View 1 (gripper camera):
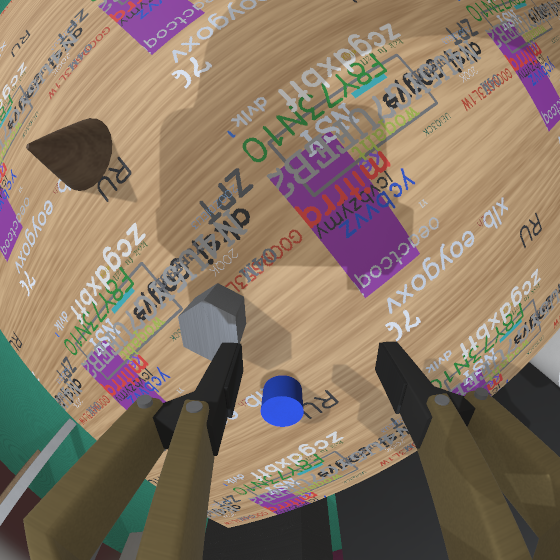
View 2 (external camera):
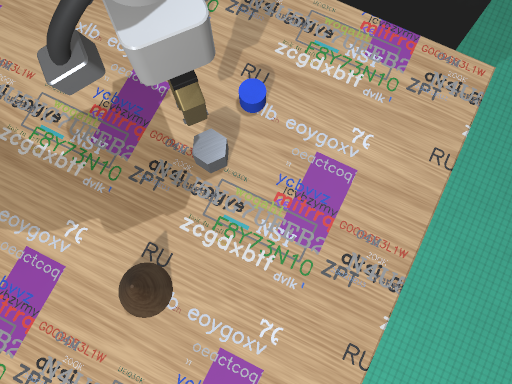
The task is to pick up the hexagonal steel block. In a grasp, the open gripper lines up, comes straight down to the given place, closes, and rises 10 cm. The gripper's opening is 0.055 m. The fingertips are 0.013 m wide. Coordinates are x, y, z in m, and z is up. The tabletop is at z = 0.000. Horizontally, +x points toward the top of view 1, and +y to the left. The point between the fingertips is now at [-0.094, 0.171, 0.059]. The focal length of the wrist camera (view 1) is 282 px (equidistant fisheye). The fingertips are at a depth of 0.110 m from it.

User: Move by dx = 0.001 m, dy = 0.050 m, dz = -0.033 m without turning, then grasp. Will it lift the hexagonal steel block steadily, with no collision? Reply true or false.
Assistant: true
